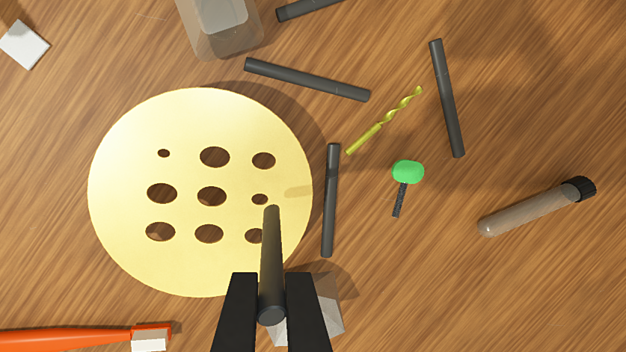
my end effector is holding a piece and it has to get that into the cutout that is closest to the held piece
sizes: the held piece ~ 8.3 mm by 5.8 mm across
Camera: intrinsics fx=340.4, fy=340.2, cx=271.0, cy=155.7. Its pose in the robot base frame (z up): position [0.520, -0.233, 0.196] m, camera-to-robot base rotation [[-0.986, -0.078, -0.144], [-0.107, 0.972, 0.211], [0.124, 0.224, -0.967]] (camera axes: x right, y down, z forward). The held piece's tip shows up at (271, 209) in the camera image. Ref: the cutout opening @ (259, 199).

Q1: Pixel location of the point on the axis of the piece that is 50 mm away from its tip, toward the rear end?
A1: (271, 261)
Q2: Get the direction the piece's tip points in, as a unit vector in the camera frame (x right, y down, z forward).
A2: [0.00, -0.20, 0.98]
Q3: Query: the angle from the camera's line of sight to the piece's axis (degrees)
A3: 20.7 degrees
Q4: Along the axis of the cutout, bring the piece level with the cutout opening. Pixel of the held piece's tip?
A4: (266, 195)
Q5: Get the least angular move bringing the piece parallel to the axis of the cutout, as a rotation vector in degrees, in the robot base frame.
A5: [-1, -7, 0]
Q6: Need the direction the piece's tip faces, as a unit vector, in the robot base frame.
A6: [-0.13, 0.01, -0.99]
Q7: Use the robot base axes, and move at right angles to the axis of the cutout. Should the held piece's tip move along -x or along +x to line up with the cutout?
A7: +x
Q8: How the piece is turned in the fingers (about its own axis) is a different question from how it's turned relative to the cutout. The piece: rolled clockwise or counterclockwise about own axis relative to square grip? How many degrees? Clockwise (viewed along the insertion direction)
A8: counterclockwise, 25.0 degrees
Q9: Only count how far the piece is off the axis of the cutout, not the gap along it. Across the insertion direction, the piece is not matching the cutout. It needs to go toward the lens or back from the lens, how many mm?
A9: Back from the lens, 1.3 mm.
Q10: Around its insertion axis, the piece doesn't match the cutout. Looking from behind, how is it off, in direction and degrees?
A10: Counter-clockwise by 31.2°
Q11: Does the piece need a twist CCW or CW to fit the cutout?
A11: It needs a 31.2° twist CW.
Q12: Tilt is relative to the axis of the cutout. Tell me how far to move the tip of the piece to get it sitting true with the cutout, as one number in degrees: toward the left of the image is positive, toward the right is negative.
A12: 6.5°
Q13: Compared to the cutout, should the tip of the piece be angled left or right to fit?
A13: Left.
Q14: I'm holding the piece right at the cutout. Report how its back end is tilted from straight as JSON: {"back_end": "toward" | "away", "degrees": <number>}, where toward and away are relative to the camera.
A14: {"back_end": "toward", "degrees": 3.1}
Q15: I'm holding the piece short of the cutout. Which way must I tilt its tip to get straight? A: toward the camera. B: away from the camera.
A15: A
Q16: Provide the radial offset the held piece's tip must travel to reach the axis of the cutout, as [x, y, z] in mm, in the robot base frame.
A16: [3.5, 2.7, 0.0]
